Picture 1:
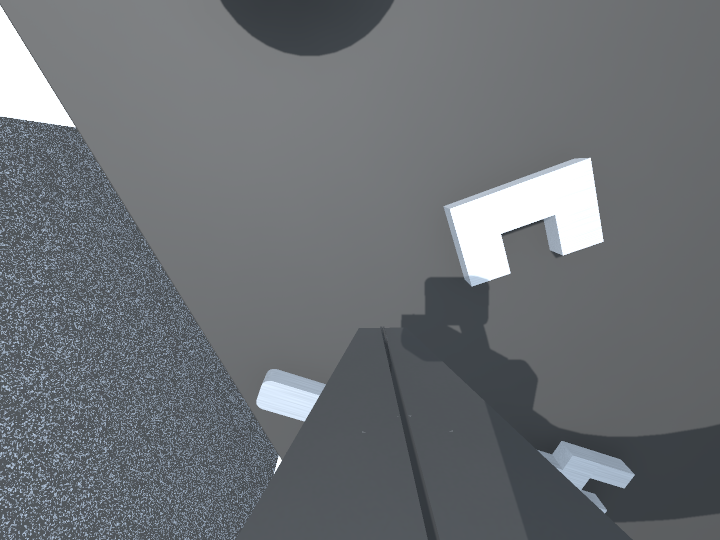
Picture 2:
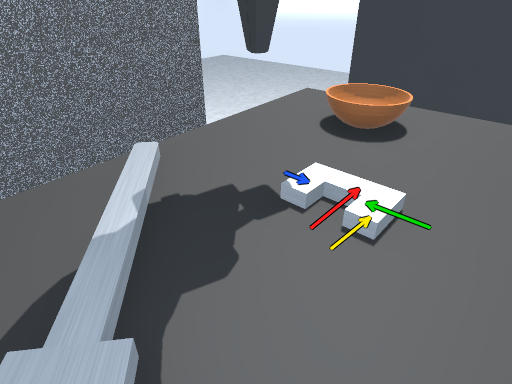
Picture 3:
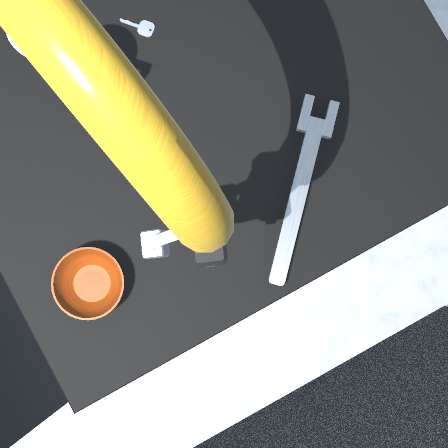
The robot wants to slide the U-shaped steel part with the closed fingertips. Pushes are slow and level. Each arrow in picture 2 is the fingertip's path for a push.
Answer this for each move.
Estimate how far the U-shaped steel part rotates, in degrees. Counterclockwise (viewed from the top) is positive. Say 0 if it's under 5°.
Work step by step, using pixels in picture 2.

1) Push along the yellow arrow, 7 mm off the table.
Center of mass: (342, 194)
Path: (331, 248) to (369, 218)
Looking along the push, its line passes 32 mm right of the center of mass.
Pushing on the right turns it counterclockwise.
Answer: 19
